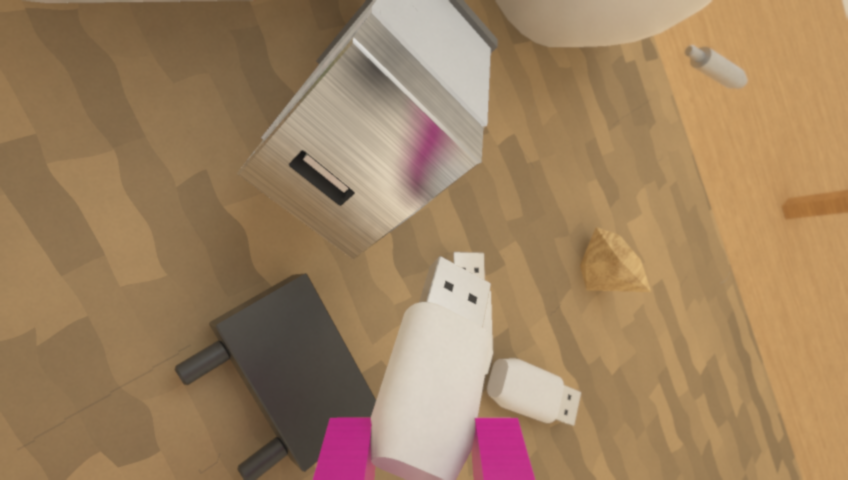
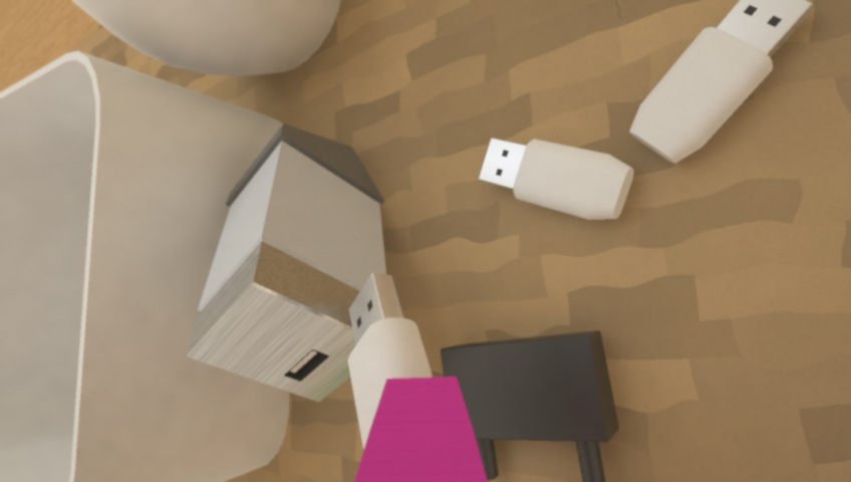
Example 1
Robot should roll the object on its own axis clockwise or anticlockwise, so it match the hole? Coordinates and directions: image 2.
clockwise

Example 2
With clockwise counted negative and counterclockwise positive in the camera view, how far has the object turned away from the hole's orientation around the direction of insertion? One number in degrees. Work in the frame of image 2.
+15°

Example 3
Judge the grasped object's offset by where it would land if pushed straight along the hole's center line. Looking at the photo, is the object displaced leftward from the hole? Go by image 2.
No

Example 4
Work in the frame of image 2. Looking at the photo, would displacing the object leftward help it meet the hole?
Yes

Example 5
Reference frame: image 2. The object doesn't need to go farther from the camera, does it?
Yes, it does.

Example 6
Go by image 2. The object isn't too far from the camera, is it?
No, it isn't.

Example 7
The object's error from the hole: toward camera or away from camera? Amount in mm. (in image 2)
Toward camera, 29 mm.

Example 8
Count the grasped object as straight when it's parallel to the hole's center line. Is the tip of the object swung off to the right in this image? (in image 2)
No.

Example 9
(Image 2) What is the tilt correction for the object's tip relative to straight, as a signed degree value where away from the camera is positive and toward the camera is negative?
+6°
